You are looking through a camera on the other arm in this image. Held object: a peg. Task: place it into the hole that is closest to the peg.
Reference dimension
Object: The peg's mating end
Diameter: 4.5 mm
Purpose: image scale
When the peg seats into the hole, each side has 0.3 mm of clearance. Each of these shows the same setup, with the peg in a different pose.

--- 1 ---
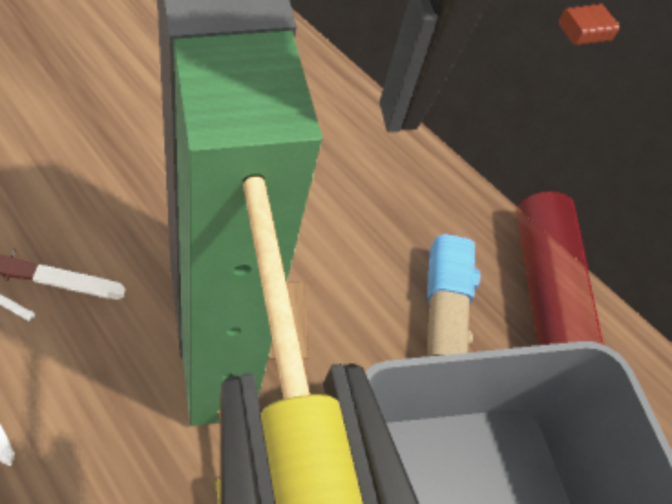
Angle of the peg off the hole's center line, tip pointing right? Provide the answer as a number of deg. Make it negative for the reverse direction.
0.0

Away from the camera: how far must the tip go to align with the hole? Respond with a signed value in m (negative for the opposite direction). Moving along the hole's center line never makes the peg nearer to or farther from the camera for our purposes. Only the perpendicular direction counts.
0.0000

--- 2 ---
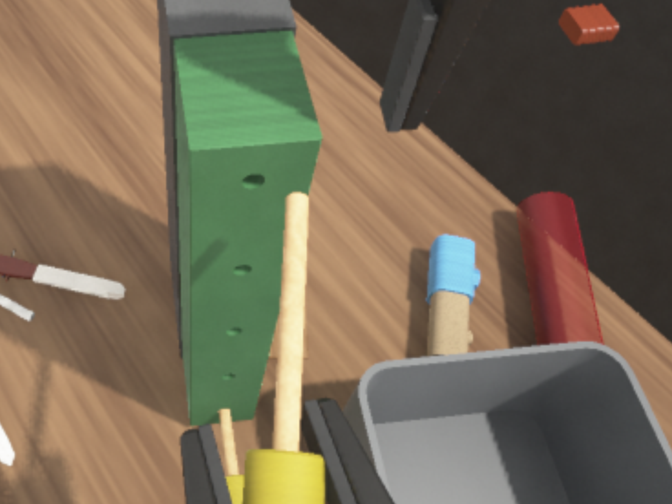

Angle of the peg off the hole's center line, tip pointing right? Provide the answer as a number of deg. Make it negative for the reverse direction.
14.3

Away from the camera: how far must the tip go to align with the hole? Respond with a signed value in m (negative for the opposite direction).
0.0030

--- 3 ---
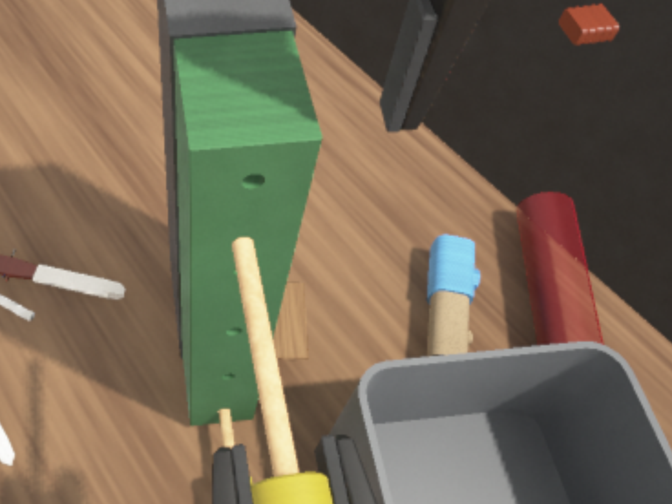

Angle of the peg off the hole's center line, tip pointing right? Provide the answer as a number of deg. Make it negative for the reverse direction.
-0.5

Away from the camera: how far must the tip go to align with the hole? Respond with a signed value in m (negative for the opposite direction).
-0.0068

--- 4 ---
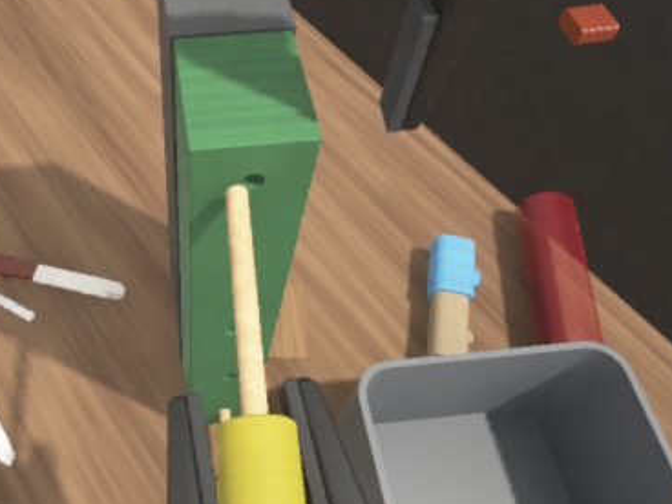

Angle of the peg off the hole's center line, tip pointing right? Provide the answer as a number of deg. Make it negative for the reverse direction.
4.6

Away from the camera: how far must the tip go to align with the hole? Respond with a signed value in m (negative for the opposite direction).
0.0009

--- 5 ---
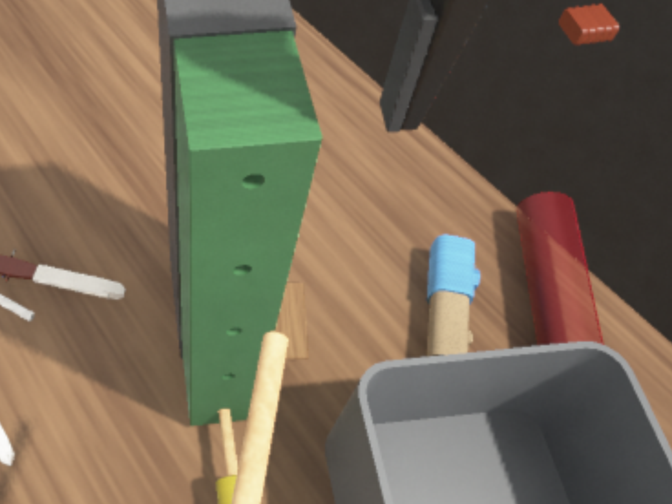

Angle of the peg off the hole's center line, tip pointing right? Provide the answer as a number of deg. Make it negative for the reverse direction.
19.2

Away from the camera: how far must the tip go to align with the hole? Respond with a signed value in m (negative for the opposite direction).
0.0012
